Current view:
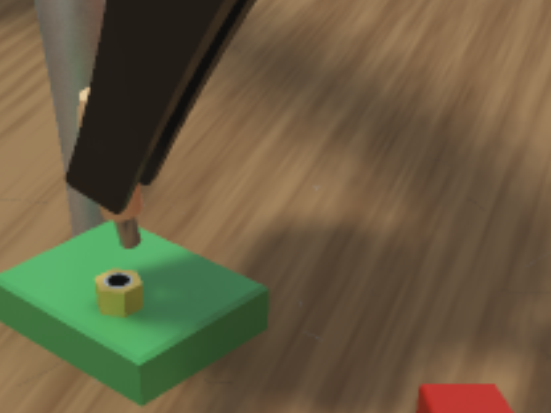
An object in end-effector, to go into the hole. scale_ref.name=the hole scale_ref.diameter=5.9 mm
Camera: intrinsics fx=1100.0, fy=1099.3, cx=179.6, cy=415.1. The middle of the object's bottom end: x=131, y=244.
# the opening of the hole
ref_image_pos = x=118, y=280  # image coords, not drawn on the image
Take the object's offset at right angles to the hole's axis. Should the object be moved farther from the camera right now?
Yes
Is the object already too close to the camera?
Yes
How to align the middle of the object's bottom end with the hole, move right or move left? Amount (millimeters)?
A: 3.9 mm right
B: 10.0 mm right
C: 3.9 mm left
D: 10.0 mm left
C
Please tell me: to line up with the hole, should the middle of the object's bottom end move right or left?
left
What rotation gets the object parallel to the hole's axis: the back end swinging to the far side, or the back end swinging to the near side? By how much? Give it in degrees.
Hard to tell from this view: somewhere between 13° to the near side and 21° to the far side. A closer look or another angle would help.
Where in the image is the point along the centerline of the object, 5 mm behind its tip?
x=127, y=228
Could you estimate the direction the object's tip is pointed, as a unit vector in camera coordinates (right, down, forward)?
[0.16, 0.68, 0.71]
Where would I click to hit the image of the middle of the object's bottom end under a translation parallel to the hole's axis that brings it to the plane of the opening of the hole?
x=133, y=284
